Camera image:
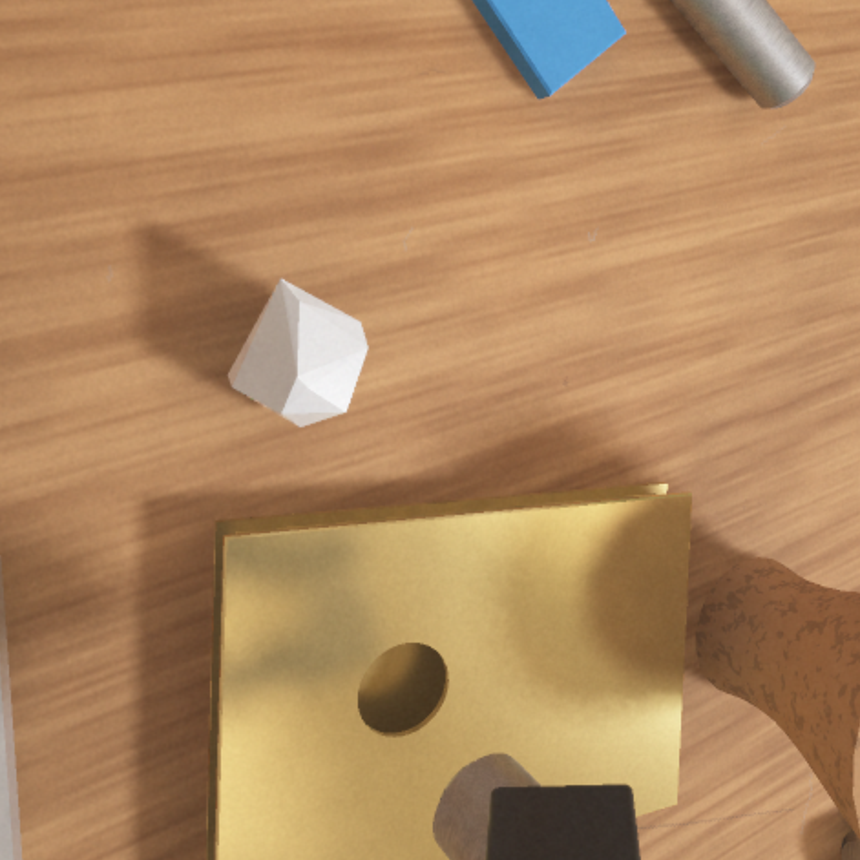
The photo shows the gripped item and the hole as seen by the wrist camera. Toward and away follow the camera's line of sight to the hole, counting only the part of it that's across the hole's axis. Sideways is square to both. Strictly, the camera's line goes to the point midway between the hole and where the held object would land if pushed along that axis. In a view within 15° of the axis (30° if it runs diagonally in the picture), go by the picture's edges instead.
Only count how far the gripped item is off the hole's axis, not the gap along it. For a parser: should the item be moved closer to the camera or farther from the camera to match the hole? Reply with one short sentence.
It should be moved farther from the camera.
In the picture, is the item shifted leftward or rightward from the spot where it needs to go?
It's shifted leftward.
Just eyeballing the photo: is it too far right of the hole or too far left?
It's too far left.
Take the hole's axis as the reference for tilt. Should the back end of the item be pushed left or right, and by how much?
Left, 4°
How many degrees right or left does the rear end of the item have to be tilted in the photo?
4° left.
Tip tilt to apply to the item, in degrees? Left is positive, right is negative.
-4°
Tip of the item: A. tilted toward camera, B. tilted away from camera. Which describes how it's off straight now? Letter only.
A
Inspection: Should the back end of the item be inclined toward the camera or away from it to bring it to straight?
The back end should be inclined 15° toward the camera.
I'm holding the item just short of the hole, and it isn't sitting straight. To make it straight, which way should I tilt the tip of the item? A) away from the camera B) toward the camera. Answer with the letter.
A
